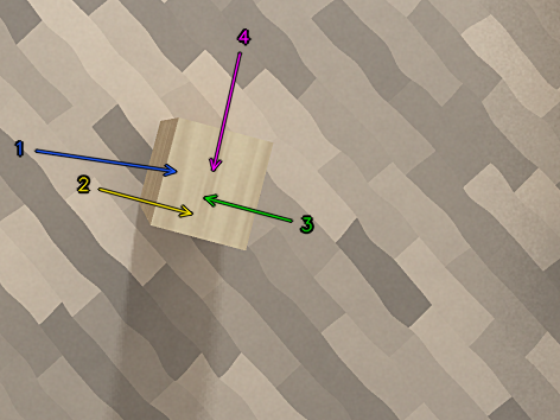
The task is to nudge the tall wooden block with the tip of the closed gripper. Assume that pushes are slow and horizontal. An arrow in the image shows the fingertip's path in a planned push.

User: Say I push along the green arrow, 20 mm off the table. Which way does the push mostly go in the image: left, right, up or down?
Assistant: left

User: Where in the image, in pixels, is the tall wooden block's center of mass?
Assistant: (197, 176)

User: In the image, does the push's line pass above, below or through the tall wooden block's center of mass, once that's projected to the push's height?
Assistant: Below it

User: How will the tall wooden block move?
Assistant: It slides, and turns clockwise by about 15° (seen from above).
